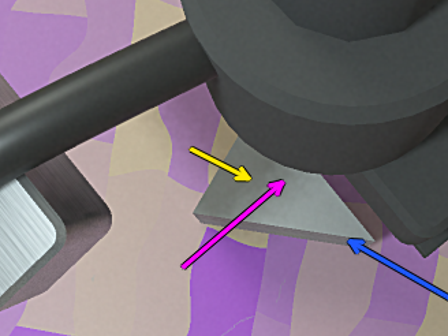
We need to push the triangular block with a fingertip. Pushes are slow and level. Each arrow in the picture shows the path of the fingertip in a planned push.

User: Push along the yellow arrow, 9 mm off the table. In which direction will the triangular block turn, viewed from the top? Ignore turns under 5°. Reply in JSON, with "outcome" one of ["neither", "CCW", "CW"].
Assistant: {"outcome": "neither"}

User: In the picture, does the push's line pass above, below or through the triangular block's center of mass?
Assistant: Through it

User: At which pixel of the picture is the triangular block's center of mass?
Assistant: (275, 191)

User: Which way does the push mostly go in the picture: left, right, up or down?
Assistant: right

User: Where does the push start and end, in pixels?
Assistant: From (191, 149) to (248, 178)
